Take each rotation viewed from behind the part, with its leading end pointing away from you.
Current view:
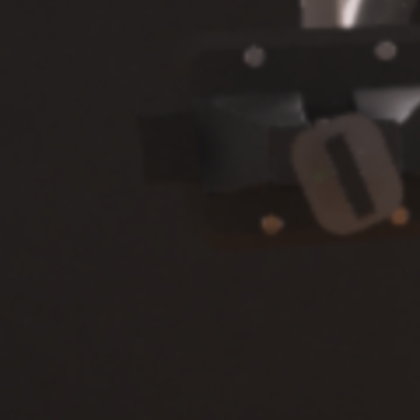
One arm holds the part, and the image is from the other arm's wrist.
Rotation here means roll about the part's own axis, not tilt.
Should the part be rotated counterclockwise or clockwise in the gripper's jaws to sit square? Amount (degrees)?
counterclockwise, 18.1°
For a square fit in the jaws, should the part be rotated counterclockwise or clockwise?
counterclockwise
